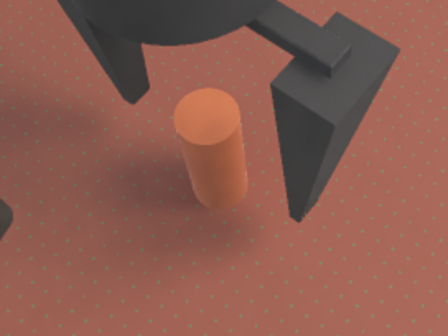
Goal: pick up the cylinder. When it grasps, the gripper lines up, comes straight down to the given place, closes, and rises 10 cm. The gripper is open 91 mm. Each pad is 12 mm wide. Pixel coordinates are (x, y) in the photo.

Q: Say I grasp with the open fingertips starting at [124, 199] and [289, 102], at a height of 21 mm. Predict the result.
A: It's held firmly, and lifts cleanly.
